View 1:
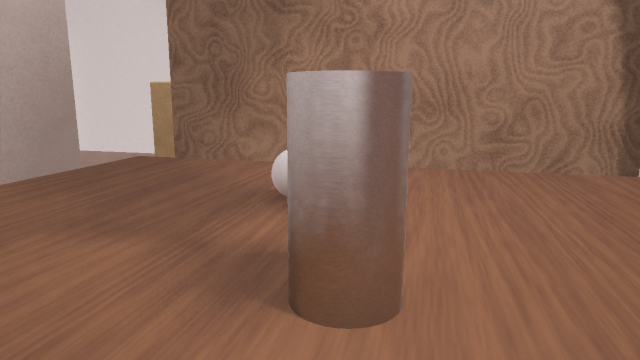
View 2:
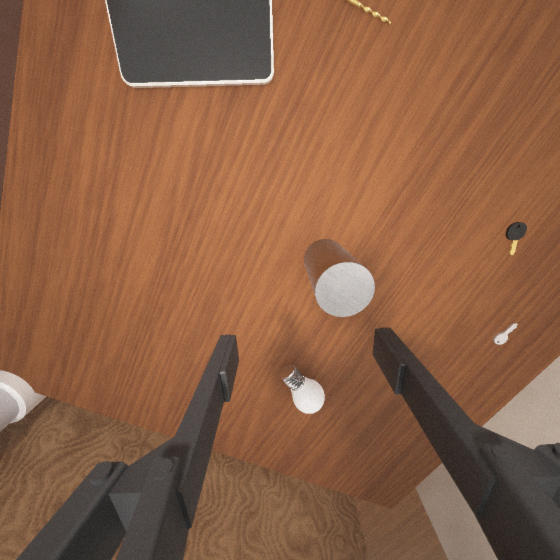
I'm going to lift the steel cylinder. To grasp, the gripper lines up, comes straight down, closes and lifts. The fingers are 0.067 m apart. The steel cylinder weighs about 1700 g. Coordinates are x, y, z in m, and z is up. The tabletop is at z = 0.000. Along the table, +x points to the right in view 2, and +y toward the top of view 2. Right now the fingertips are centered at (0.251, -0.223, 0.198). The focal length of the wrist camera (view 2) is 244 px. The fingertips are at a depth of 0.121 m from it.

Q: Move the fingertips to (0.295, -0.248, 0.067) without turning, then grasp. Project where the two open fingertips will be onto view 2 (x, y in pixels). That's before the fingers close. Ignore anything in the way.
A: (301, 290) and (366, 287)

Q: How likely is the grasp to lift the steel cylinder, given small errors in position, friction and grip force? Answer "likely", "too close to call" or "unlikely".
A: too close to call

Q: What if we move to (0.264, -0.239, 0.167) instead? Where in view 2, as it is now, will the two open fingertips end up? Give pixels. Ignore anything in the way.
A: (268, 339) and (373, 334)

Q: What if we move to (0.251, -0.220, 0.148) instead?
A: (248, 299) and (346, 295)
